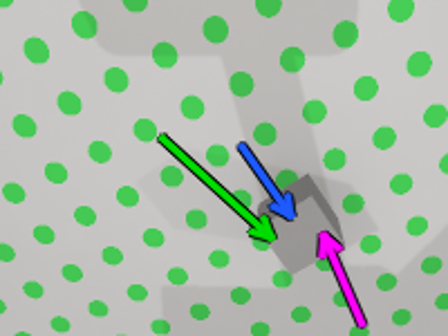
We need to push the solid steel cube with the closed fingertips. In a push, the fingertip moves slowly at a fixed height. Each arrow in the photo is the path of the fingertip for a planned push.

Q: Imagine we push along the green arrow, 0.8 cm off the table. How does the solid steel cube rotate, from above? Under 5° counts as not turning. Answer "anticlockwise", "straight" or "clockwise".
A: anticlockwise
